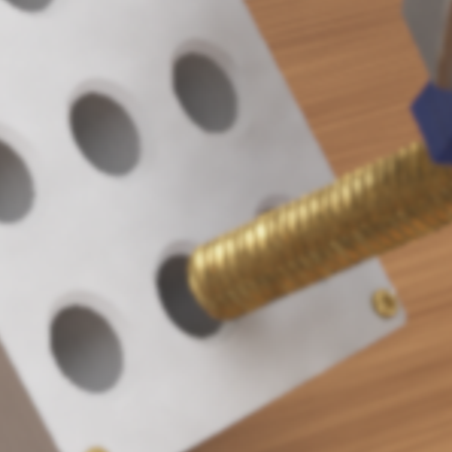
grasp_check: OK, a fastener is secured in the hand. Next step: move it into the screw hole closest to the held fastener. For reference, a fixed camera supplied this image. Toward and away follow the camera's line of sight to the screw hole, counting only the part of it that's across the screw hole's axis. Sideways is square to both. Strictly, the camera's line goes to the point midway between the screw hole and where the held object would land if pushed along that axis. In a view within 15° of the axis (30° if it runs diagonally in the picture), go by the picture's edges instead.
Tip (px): [215, 283]
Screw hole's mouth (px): [197, 292]
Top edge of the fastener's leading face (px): [198, 248]
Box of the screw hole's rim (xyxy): [161, 249, 233, 335]
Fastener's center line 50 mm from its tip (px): [422, 189]
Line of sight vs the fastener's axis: 52.7°
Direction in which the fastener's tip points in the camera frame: [-0.75, 0.28, 0.60]
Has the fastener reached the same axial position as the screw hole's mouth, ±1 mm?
No
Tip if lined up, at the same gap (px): [215, 282]
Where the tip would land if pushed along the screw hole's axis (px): [197, 293]
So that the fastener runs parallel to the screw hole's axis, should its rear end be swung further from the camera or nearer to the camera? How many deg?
Nearer, 5.9°
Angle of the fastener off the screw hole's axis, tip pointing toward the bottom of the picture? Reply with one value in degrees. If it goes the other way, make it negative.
-3.4
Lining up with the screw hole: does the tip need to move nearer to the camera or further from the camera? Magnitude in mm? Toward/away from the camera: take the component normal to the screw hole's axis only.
Further, 0.2 mm
